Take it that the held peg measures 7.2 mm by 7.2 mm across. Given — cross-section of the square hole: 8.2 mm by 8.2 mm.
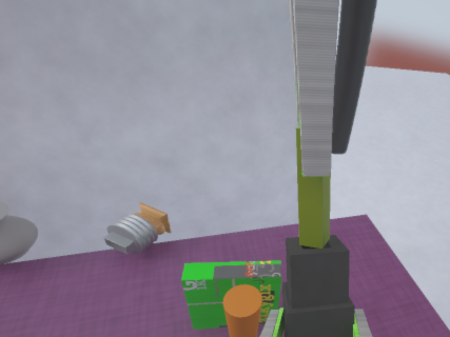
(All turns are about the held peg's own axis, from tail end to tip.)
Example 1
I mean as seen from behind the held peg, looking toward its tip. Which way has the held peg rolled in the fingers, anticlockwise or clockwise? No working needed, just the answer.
clockwise

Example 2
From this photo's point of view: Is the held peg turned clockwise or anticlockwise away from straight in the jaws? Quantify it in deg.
clockwise, 25.6 degrees

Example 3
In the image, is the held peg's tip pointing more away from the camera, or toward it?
away

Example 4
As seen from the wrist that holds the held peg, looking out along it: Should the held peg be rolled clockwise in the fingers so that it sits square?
no
